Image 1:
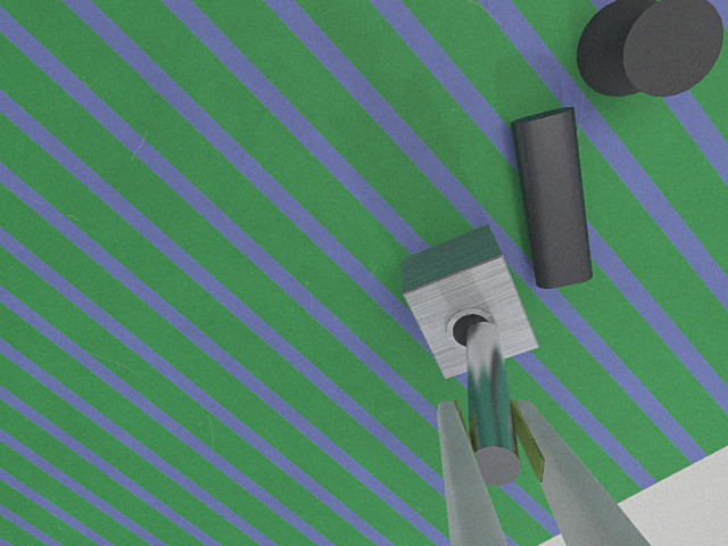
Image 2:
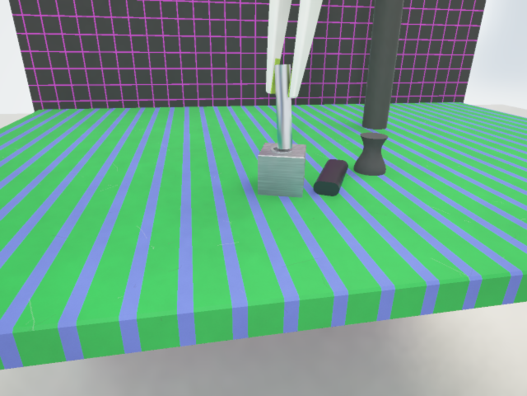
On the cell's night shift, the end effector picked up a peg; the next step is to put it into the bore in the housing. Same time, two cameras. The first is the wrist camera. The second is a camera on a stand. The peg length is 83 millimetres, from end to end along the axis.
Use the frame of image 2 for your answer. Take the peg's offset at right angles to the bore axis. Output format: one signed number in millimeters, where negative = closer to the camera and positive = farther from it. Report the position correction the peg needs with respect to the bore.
4
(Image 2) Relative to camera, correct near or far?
Far
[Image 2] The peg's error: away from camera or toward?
Toward the camera.
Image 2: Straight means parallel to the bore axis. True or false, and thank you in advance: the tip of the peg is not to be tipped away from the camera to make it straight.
False
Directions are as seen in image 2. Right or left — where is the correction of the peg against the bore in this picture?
Left
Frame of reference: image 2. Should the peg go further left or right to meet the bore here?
left
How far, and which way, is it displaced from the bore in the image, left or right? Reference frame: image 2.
4 mm right
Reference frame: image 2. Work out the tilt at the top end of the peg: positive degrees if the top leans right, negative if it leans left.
-4°
